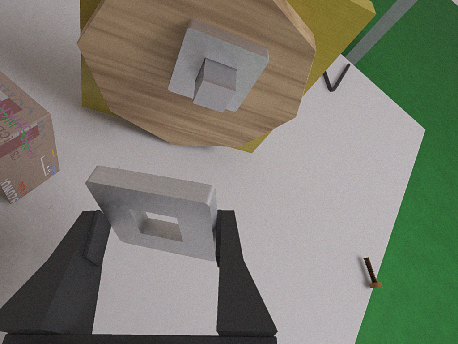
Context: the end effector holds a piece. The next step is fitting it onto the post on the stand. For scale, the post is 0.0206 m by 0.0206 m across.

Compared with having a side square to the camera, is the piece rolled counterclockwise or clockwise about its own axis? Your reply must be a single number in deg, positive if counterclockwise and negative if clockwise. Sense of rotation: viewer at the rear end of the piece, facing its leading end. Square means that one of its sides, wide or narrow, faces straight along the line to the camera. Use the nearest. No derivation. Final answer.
22
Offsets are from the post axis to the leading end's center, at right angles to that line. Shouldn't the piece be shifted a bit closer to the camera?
No
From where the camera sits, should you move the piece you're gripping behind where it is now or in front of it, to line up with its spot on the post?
Behind
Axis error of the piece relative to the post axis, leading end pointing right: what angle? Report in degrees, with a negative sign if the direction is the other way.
12
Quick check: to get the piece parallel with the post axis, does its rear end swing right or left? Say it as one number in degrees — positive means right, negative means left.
12
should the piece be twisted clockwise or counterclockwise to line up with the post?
clockwise
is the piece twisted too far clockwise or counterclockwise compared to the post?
counterclockwise
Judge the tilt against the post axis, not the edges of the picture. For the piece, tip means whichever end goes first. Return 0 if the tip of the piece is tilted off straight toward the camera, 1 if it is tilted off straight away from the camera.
1
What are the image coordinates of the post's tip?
(213, 97)
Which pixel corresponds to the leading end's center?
(164, 209)
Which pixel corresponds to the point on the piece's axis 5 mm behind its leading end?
(160, 218)
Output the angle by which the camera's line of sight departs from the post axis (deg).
46°
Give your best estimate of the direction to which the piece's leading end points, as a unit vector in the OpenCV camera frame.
[0.22, -0.74, 0.63]
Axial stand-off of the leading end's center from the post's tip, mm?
77.0 mm
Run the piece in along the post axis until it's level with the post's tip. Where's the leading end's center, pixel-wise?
(183, 90)
